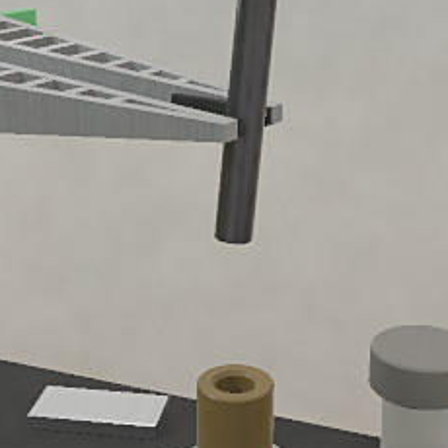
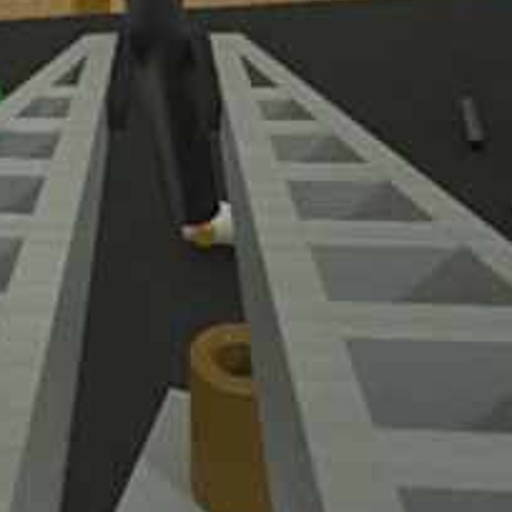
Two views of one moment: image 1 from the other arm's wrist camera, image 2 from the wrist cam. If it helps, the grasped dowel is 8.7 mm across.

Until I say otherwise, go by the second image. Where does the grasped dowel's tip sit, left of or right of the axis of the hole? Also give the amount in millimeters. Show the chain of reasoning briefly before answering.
Tip at (193, 214), hole at (241, 354)
Gap along the axis ≈ 30.3 mm
Pushed straight in, it lands at (193, 379)
Its miss has a component of 47.6 px left
Scale that way ≈ 5.99 px/mm
Offset = 47.6 / 5.99 = 7.9 mm
Final answer: left, 7.9 mm
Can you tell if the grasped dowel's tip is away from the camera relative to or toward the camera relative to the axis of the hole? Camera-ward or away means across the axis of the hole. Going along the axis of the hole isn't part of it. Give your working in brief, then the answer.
The second image: tip at (193, 214), hole at (241, 354)
The first image: tip at (233, 240), hole at (235, 381)
Let g be the gap along the axis, d the offset away from the second image's camera, and s the offset to the right in the second image
s ≈ -7.9 mm
In the second image it looks 19.5 mm out along the axis: 0.79 g + 0.61 d + 0.02 s = 19.5
In the first image it looks 31.7 mm out along the axis: 0.88 g - 0.29 d - 0.37 s = 31.7
Solving: g = 30.4 mm, d = -7.1 mm
Final answer: toward
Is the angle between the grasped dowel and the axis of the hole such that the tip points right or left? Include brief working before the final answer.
Tip at (193, 214)
30 mm back along its center line: (160, 35)
If it were straight, that would be at (194, 31)
The difference has a component of 34.4 px left
At about 6.73 px/mm, that's 34.4 / 6.73 = 5.1 mm
Its tail end leans asin(5.1 / 30) = 10° that way, so its tip points right
Final answer: right
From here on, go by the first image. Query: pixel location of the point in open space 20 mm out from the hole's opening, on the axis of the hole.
(235, 300)
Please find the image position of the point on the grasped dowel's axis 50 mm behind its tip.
(255, 16)
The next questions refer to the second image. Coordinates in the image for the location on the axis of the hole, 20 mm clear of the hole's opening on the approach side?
(243, 251)
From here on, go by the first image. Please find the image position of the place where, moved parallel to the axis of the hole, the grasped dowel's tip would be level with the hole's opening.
(232, 360)
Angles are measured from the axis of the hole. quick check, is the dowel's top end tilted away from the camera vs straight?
yes
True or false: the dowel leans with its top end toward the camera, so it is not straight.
False
